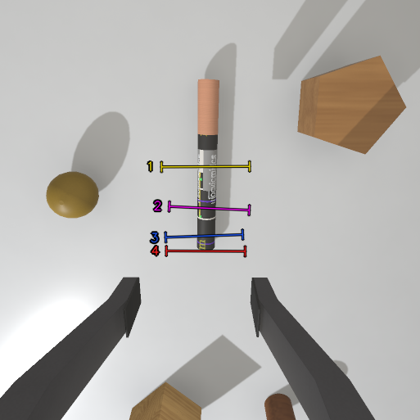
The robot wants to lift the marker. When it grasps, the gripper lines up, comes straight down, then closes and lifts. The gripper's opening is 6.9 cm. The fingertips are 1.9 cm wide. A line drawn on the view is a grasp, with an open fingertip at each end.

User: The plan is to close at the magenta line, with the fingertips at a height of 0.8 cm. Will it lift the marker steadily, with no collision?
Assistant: Yes.
